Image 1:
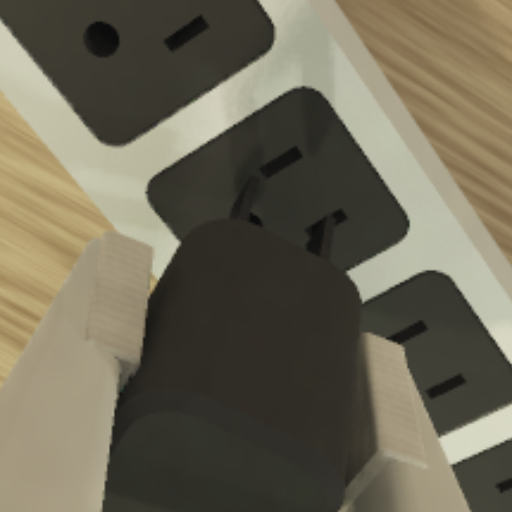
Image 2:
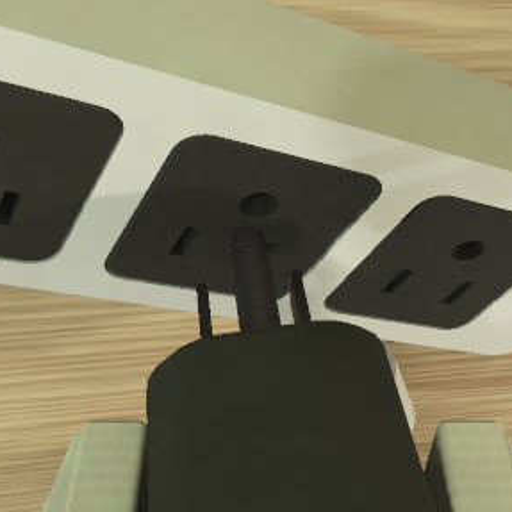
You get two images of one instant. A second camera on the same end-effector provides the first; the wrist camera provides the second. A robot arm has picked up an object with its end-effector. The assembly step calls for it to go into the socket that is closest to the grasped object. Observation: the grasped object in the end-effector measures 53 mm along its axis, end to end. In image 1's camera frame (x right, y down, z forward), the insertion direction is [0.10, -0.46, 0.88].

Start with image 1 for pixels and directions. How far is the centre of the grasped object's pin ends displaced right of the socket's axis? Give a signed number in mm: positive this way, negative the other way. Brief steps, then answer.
Tip at x=268, y=234, socket at x=276, y=209
Gap along the axis ≈ 6.8 mm
Pushed straight in, it lands at x=270, y=214
Its miss has a component of 5.2 px left
Scale that way ≈ 6.33 px/mm
Offset = 5.2 / 6.33 = 0.8 mm
Answer: -0.8
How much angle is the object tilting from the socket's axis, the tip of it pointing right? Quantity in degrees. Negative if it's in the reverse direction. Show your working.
Tip at x=268, y=234
50 mm back along its center line: x=205, y=487
If it were straight, that would be at x=241, y=461
The difference has a component of 33.7 px left
At about 9.25 px/mm, that's 33.7 / 9.25 = 3.6 mm
Its rear end leans asin(3.6 / 50) = 4° that way, so its tip points right
Answer: 4
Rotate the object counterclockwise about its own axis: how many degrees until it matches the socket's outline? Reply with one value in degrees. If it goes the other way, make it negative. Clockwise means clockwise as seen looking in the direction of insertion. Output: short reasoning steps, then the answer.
Across its tip, its midline runs from x=227, y=213 to x=309, y=255
Matched to the socket, that would run from x=241, y=200 to x=294, y=268
So it's rolled about 28° counterclockwise
Answer: -28
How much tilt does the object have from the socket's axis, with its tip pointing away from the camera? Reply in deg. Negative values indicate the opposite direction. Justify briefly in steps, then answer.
Tip at x=268, y=234
50 mm back along its center line: x=205, y=487
If it were straight, that would be at x=241, y=461
The difference has a component of 33.5 px away from the camera
At about 7.04 px/mm, that's 33.5 / 7.04 = 4.8 mm
Its rear end leans asin(4.8 / 50) = 6° that way, so its tip points toward the camera
Answer: -6
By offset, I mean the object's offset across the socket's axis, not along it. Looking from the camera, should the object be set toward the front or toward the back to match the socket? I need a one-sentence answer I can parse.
It should be set toward the front.
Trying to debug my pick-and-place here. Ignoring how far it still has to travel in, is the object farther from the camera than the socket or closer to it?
Farther
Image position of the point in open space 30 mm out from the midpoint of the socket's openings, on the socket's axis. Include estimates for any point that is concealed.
x=265, y=315
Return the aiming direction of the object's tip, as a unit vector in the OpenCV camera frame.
[0.18, -0.53, 0.83]
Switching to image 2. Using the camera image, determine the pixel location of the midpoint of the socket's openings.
x=240, y=229
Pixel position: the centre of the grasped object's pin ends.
x=247, y=265
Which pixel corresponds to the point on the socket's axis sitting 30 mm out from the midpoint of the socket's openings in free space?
x=264, y=450
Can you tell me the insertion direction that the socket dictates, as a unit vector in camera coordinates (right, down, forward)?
[-0.13, -0.68, 0.72]
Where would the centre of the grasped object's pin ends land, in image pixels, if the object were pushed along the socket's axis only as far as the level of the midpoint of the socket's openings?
x=243, y=224
